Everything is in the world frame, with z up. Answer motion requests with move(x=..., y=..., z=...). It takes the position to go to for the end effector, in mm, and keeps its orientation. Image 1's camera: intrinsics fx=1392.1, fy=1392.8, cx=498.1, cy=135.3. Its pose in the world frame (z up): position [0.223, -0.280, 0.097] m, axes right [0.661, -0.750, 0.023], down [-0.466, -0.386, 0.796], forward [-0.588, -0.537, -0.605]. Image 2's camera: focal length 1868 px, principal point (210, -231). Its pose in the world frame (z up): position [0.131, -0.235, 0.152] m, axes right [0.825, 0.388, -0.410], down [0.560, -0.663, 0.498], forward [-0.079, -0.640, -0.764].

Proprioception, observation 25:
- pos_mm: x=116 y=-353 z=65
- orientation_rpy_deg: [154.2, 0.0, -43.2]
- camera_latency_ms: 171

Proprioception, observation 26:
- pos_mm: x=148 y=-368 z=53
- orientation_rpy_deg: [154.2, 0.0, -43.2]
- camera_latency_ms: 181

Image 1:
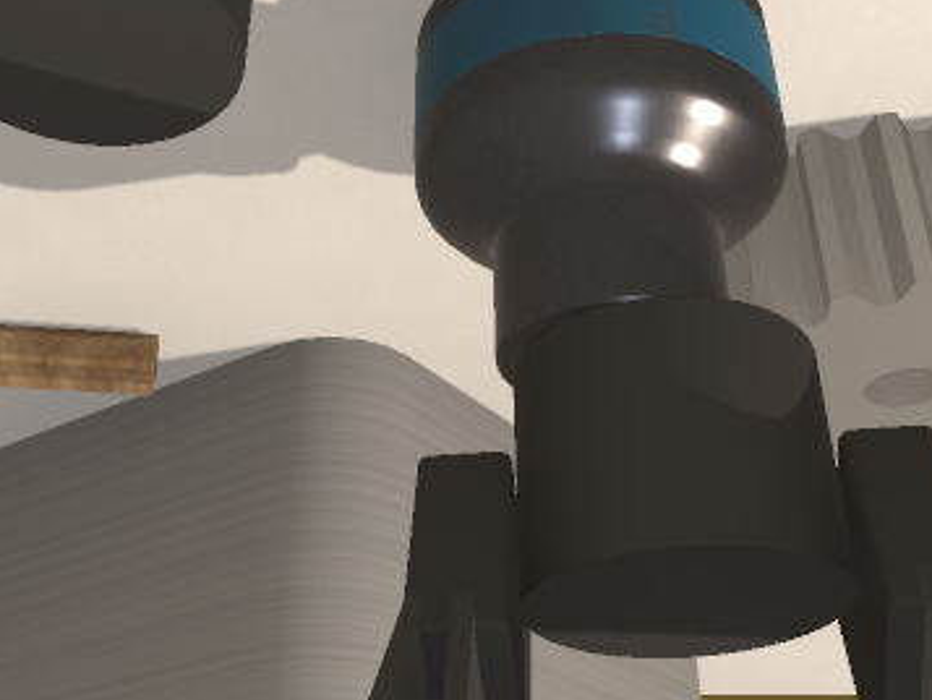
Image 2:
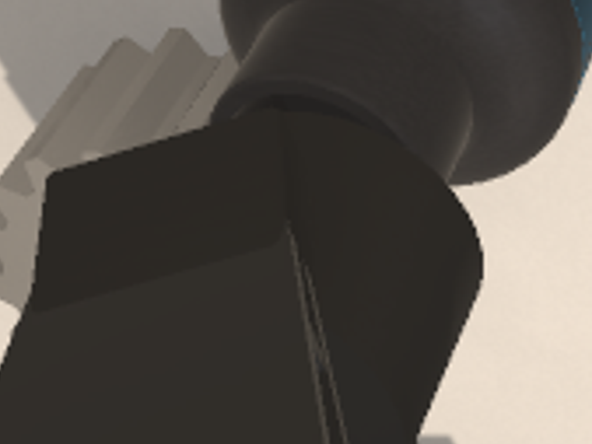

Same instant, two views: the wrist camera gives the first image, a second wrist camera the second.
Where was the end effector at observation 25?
x=116 y=-353 z=65
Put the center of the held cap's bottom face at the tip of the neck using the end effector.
move(x=143, y=-367, z=50)
